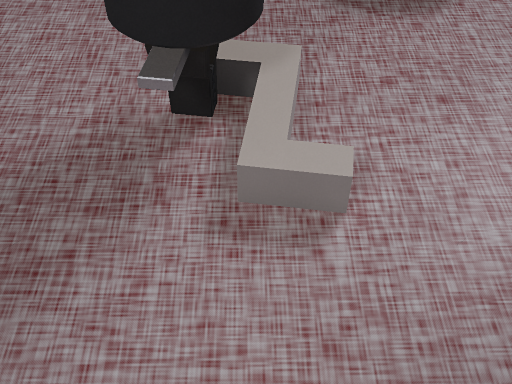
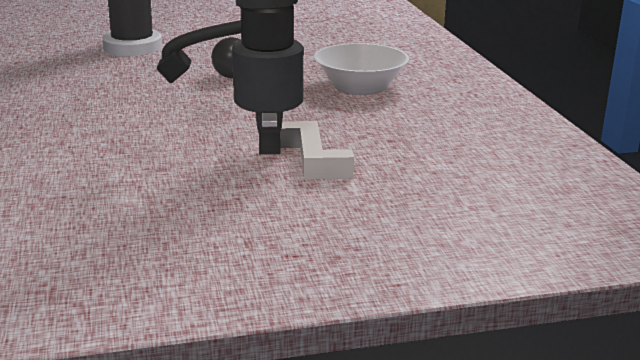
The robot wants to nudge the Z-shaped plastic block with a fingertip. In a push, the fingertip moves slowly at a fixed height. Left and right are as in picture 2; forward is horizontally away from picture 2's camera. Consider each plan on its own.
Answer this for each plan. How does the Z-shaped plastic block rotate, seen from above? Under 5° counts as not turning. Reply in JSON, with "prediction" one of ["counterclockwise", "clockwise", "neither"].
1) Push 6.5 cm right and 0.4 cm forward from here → {"prediction": "clockwise"}
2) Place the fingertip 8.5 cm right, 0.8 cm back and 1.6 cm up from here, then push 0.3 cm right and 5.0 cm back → {"prediction": "clockwise"}
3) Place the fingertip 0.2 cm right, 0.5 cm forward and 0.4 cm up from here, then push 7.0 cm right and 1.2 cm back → {"prediction": "clockwise"}
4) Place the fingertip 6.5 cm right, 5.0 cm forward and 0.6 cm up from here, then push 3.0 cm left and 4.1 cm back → {"prediction": "counterclockwise"}
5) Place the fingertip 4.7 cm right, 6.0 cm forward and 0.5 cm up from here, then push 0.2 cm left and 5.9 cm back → {"prediction": "neither"}
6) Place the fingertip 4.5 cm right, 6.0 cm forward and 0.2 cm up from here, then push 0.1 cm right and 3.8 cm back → {"prediction": "neither"}
